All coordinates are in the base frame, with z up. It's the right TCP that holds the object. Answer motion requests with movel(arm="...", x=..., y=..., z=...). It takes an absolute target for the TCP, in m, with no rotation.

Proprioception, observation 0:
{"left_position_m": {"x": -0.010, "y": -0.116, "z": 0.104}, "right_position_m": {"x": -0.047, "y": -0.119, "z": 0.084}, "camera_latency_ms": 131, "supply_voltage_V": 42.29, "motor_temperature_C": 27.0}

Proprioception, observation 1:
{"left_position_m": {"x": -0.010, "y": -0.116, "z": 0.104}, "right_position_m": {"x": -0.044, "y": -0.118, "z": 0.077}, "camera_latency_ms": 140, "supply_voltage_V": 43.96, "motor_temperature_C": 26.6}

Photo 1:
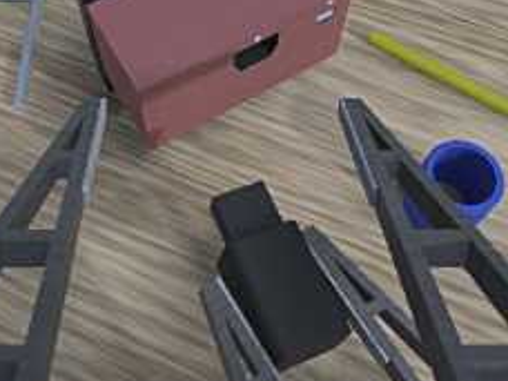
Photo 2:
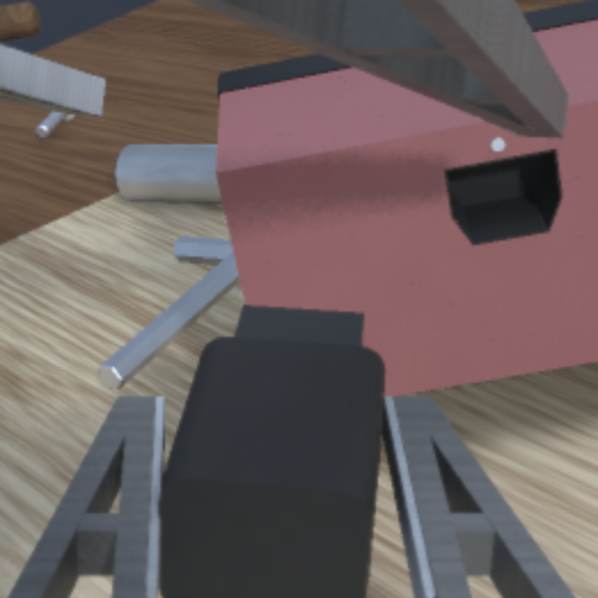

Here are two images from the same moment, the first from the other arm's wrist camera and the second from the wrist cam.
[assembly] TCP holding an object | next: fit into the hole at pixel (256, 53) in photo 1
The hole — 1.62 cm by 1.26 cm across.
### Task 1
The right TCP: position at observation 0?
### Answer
{"x": -0.047, "y": -0.119, "z": 0.084}

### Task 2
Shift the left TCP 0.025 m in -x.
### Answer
movel(arm="left", x=-0.035, y=-0.116, z=0.104)
